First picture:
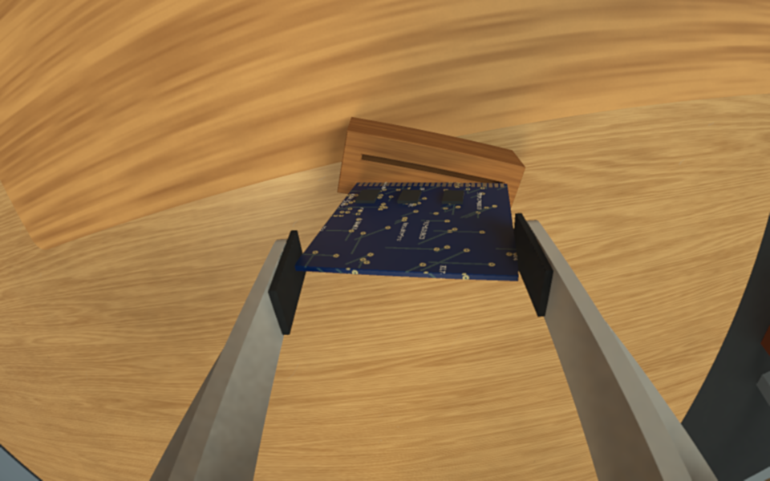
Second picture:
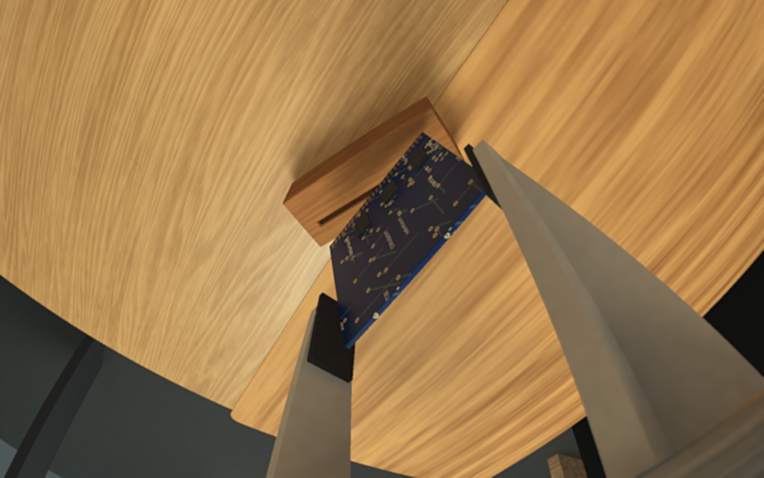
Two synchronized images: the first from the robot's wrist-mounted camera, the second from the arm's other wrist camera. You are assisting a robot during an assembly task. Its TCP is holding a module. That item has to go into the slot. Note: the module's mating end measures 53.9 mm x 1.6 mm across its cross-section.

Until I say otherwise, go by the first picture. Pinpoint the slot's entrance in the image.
(434, 171)
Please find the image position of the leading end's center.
(430, 184)
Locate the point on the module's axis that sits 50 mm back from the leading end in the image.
(406, 256)
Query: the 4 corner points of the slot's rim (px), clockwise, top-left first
(362, 155), (502, 182), (501, 187), (361, 160)
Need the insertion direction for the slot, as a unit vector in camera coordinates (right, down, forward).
[0.01, -0.53, 0.85]
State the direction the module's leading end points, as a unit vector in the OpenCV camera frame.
[0.22, -0.48, 0.85]
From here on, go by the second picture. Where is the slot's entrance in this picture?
(375, 189)
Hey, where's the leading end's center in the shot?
(375, 191)
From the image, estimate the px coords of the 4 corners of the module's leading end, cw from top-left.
(420, 133), (424, 135), (333, 246), (330, 244)
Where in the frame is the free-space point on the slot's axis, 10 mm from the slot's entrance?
(375, 201)
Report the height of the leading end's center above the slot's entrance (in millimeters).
7 mm
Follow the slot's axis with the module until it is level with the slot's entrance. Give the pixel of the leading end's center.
(376, 182)
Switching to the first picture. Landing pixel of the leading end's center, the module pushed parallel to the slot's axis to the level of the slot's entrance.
(428, 175)
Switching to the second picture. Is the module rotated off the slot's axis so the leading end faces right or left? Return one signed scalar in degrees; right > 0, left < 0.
-10.2
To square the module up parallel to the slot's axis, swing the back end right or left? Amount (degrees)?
left, 10.2°
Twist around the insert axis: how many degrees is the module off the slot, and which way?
16.2°, counterclockwise
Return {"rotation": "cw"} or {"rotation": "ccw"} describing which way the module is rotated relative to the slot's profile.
{"rotation": "ccw"}
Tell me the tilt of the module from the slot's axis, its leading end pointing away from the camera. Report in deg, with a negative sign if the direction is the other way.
+7.1
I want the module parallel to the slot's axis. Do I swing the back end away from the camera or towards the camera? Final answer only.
away
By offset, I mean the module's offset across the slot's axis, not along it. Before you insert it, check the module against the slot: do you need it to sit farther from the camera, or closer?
Farther
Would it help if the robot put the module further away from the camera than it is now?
Yes
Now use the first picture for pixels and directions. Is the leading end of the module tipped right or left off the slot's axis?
right
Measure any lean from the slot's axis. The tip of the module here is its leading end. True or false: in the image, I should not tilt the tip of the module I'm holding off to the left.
False
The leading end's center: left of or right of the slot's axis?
left
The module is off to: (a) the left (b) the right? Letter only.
a
